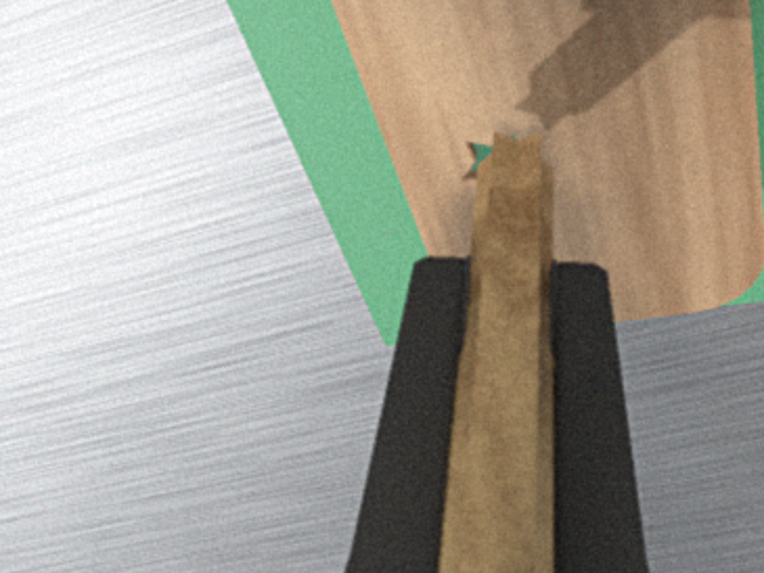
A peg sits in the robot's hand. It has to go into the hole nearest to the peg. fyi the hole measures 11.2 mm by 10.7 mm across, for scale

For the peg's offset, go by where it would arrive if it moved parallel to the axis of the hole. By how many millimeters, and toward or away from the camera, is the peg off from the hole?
6.7 mm toward the camera.
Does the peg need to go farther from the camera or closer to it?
Farther from the camera, by 6.7 mm.
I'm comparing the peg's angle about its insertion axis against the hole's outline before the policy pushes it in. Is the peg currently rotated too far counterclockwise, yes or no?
No.
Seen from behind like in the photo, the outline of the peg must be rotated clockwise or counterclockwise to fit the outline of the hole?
counterclockwise
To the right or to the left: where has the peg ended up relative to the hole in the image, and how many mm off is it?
To the right, 2.4 mm
